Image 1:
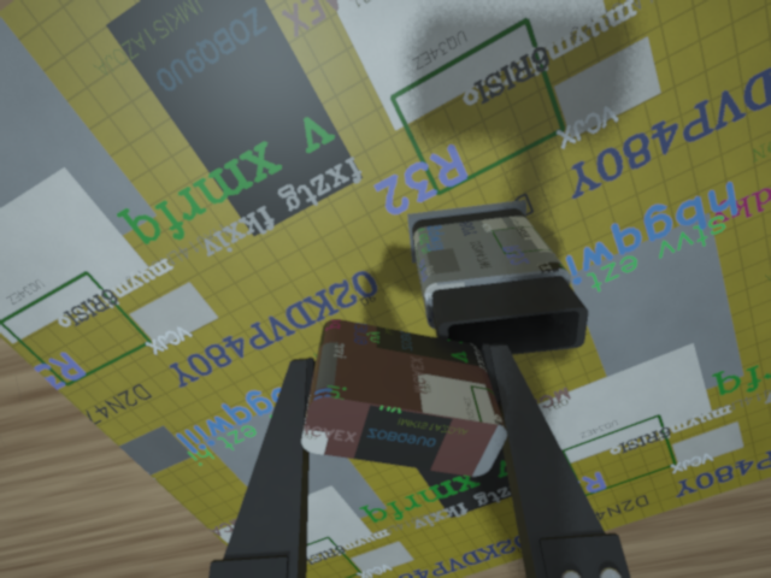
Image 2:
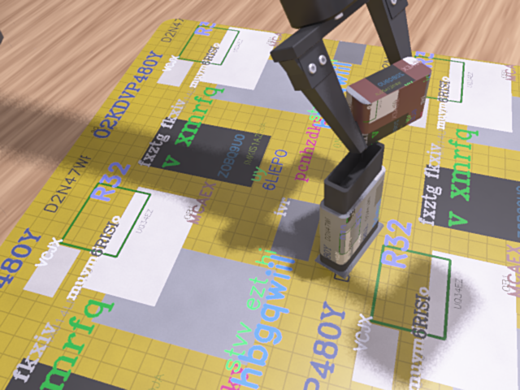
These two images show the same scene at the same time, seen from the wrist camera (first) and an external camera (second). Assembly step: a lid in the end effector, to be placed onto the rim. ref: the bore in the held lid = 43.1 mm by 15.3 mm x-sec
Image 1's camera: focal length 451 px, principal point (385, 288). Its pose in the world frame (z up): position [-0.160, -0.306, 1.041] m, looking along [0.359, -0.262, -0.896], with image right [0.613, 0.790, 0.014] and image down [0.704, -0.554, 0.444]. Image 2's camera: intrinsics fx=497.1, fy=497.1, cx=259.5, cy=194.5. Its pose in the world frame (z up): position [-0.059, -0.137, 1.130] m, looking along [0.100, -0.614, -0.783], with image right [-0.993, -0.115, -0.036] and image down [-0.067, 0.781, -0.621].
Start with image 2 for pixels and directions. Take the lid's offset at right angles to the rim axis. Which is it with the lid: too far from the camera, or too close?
Too far from the camera, 31 mm.
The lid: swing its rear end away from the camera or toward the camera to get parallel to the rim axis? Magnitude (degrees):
0°
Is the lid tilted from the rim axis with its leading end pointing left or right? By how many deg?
1° left
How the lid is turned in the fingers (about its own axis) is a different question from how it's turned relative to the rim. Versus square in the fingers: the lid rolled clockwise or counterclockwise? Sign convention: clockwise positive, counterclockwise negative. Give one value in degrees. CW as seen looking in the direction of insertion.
18
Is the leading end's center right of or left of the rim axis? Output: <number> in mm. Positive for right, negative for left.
13
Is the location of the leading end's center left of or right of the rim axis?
Right
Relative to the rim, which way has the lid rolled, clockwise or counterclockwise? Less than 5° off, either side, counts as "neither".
Clockwise
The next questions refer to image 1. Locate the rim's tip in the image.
(512, 335)
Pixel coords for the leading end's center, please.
(398, 356)
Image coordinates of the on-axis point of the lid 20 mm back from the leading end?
(402, 406)
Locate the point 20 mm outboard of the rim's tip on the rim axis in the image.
(534, 383)
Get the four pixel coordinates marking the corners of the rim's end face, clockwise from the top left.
(438, 323), (589, 306), (584, 347), (441, 362)
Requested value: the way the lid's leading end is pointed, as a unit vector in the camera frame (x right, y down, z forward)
[-0.02, -0.50, 0.87]
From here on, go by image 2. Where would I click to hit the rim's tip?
(355, 163)
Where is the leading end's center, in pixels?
(383, 124)
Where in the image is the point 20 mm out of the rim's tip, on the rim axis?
(357, 135)
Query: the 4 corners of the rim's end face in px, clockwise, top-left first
(363, 135), (386, 144), (346, 193), (322, 182)
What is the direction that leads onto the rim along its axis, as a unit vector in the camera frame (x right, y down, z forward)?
[0.09, 0.65, 0.75]
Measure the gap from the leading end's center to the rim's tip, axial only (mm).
2
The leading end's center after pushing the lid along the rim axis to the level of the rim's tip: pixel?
(383, 126)
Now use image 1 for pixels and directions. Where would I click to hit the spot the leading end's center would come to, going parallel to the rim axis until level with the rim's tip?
(397, 352)
